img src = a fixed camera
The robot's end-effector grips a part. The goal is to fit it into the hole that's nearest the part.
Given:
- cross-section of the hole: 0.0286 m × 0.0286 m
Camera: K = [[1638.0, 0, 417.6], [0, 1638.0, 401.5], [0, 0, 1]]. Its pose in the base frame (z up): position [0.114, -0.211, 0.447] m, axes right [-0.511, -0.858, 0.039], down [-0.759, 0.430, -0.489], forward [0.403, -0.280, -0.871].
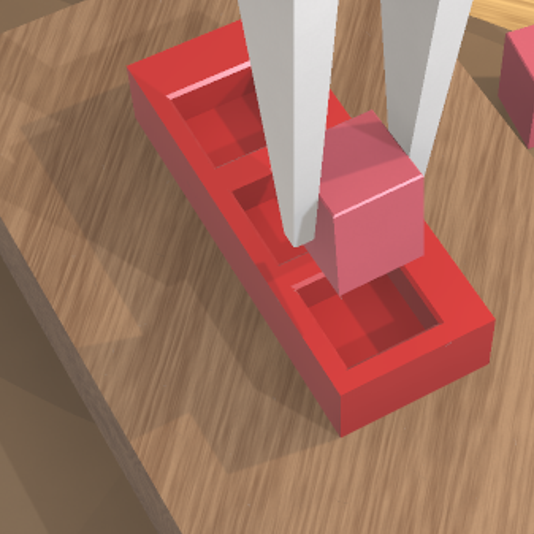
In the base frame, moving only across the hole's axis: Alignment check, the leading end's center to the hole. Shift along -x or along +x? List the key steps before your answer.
Move right ≈ 2.8 mm, along [-0.51, -0.86, 0.00]
Move to the far side ≈ -4.5 mm, along [0.86, -0.51, 0.00]
x: 2.8 × -0.51 + -4.5 × 0.86 = -5.3 mm
Final answer: -x
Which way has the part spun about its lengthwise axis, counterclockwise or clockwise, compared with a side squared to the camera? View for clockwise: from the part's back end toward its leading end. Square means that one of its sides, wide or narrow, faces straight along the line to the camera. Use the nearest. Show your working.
Across its leading end, its midline runs from (317, 262) to (397, 224)
Square to the camera, that would run from (311, 245) to (403, 240)
So it's rolled about 27° counterclockwise
Final answer: counterclockwise
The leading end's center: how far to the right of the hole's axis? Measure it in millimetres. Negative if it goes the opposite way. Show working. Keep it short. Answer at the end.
Leading end at (357, 243), hole at (367, 304)
Gap along the axis ≈ 22.6 mm
Pushed straight in, it lands at (357, 290)
Its miss has a component of 10.4 px left
Scale that way ≈ 3.66 px/mm
Offset = 10.4 / 3.66 = 2.8 mm
Final answer: -2.8
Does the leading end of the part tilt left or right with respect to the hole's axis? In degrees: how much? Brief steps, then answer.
Leading end at (357, 243)
30 mm back along its center line: (353, 169)
If it were straight, that would be at (358, 173)
The difference has a component of 5.0 px left
At about 4.06 px/mm, that's 5.0 / 4.06 = 1.2 mm
Its back end leans asin(1.2 / 30) = 2° that way, so its leading end points right
Final answer: right, 2°
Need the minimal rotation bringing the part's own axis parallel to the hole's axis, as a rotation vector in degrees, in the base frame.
[1, -3, 0]
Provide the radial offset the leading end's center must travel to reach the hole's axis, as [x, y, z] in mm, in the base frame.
[-5.3, -0.1, 0.0]
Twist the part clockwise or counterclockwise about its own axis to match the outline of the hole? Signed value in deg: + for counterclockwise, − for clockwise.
0
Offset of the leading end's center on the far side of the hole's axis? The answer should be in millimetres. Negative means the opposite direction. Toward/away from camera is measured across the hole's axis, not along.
+4.5
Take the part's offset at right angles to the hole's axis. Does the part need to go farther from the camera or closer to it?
Closer to the camera, by 4.5 mm.
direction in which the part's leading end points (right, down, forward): [0.00, 0.53, 0.85]
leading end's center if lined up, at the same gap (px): (368, 257)
